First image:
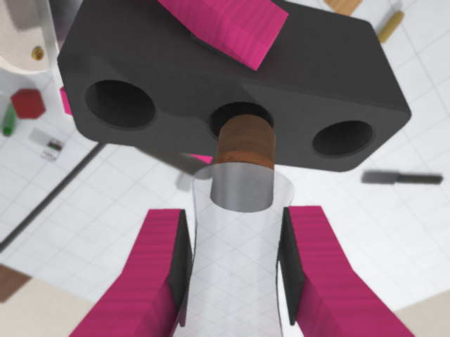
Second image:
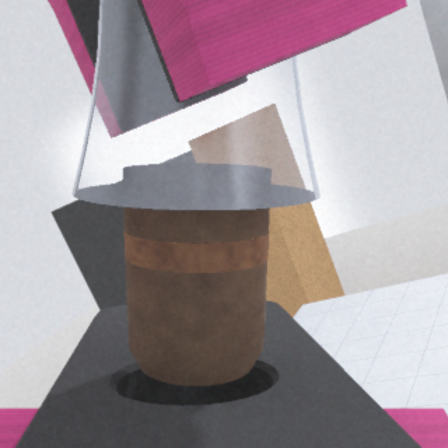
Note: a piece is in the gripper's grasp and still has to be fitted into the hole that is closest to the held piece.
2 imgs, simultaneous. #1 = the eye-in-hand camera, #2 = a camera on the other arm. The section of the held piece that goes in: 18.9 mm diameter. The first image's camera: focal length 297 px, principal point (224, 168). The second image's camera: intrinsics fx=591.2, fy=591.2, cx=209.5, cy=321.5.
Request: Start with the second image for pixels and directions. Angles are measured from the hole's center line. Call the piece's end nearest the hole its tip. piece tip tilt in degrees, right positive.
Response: -2
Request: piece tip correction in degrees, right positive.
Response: 2
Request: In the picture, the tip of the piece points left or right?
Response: left
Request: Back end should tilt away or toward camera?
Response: away
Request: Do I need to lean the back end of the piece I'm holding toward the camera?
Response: No.
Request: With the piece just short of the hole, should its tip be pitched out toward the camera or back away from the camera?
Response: Out toward the camera
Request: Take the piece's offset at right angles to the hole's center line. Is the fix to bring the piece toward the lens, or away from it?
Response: Toward the lens, 2.9 mm.
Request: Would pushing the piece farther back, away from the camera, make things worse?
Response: Yes
